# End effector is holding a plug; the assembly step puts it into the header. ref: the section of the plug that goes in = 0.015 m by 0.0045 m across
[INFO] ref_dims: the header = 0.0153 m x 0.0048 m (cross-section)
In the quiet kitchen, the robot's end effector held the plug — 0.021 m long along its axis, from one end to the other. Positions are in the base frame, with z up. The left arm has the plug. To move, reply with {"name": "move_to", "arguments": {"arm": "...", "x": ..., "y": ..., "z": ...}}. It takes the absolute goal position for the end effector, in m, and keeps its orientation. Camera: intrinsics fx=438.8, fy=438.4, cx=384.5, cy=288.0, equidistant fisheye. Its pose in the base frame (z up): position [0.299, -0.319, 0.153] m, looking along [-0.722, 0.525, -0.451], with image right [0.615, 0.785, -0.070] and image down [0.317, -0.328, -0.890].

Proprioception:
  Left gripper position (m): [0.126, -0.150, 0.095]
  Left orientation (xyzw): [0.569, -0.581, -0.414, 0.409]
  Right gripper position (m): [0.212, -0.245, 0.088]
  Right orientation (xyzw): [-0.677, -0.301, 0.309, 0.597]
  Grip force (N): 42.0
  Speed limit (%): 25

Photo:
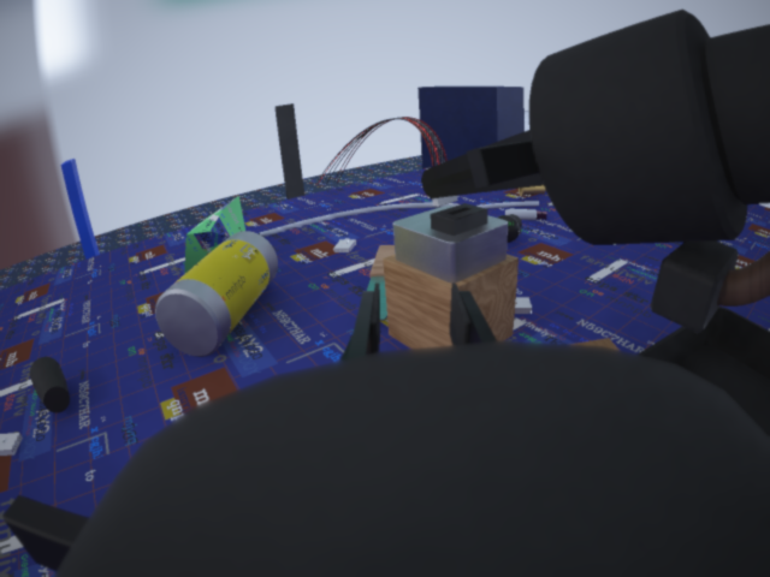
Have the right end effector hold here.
{"name": "move_to", "arguments": {"arm": "right", "x": 0.212, "y": -0.245, "z": 0.088}}
